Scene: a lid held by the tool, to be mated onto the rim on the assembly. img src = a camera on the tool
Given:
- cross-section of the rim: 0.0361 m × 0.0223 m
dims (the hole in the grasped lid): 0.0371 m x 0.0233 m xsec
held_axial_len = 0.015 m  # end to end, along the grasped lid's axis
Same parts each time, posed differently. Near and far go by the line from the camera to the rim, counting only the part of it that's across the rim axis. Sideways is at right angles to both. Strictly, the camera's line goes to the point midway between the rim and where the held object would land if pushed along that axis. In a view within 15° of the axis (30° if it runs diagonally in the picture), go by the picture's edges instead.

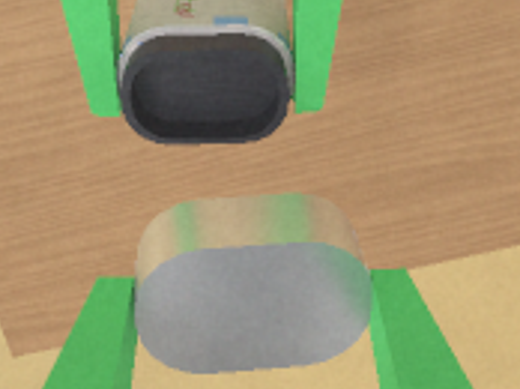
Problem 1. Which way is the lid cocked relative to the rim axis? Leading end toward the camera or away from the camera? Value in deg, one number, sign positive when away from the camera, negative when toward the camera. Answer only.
0
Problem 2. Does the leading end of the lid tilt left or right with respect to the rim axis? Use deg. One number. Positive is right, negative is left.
-4
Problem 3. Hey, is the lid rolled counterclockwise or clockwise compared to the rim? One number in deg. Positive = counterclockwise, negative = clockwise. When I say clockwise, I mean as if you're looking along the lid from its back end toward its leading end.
0
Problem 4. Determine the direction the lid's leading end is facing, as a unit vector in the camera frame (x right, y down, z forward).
[-0.10, -0.43, 0.90]

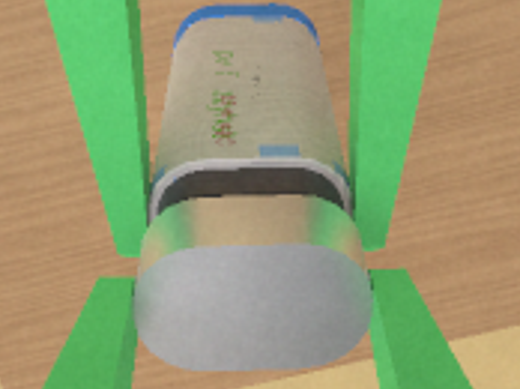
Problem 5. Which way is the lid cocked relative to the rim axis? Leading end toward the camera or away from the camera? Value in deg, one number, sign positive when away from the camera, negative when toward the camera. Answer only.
0
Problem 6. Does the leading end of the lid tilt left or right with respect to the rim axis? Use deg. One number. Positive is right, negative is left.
0
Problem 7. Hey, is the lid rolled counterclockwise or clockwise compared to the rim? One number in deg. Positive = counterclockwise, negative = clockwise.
0
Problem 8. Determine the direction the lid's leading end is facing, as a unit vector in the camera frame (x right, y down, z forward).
[-0.03, -0.43, 0.90]

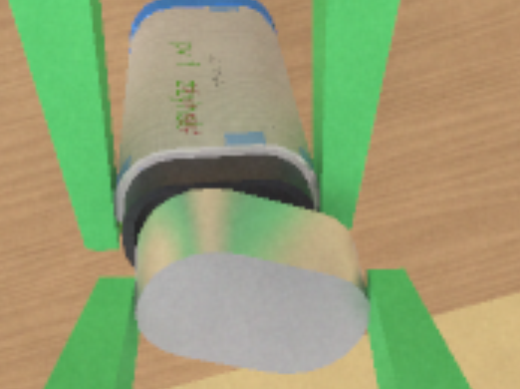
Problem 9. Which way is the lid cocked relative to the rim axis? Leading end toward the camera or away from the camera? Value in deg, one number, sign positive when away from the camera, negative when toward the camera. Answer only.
-10
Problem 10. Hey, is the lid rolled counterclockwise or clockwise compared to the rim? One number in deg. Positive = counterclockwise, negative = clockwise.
-23
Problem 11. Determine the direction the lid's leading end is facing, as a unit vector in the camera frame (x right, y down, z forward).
[-0.10, -0.59, 0.80]

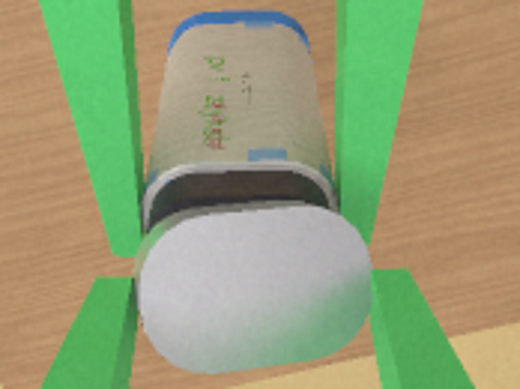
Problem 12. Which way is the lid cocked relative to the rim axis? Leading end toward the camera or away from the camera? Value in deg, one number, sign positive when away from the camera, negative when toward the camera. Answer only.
28
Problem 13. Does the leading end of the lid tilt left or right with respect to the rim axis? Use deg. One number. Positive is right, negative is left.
-11
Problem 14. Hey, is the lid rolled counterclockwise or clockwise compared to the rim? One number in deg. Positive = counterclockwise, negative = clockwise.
0
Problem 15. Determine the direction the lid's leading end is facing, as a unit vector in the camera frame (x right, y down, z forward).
[-0.21, 0.04, 0.98]

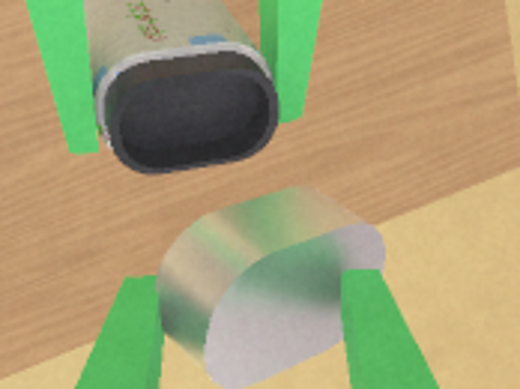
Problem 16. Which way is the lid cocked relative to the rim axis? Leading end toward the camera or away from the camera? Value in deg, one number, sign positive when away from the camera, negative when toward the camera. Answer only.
-9
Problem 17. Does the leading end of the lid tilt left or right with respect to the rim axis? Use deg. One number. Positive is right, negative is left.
-20
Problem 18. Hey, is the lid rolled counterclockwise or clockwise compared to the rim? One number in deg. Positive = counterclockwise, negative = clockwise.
-8
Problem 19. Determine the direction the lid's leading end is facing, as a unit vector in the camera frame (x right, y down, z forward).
[-0.63, -0.36, 0.69]

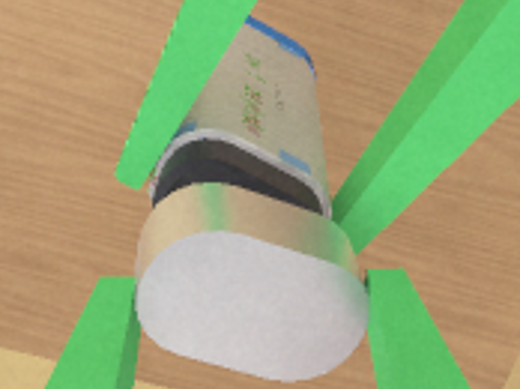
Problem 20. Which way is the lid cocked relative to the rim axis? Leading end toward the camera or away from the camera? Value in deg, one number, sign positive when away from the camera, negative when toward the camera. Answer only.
-3
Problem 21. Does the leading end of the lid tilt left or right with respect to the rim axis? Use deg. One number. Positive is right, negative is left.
-7
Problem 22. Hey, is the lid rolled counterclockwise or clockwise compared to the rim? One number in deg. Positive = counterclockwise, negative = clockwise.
6
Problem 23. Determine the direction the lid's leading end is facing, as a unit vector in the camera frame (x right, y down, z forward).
[-0.11, -0.43, 0.90]

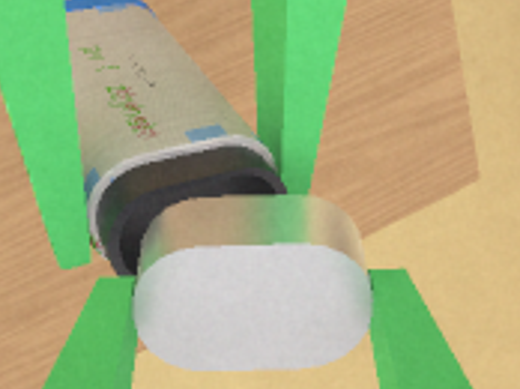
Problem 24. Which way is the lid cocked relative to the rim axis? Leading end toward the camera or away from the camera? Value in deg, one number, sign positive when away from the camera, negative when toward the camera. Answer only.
12
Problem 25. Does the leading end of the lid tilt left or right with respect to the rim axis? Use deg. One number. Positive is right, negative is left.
19
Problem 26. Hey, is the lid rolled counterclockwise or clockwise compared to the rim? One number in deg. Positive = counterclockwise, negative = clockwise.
0
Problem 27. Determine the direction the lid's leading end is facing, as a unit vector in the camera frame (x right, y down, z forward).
[-0.03, -0.43, 0.90]

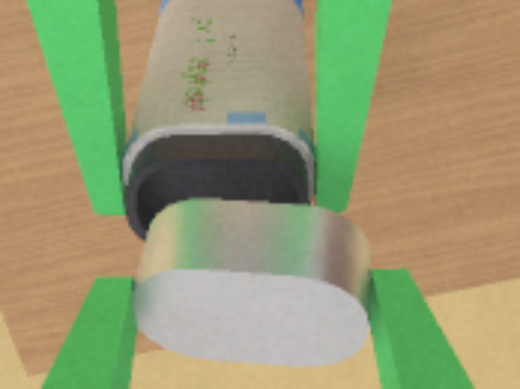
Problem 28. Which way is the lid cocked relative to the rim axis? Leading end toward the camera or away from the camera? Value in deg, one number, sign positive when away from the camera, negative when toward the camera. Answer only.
-13
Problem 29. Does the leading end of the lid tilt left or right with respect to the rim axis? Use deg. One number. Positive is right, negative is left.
5
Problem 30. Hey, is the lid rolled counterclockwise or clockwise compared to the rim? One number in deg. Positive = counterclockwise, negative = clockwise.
0
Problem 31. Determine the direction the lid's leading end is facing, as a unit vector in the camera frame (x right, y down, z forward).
[0.11, -0.66, 0.74]
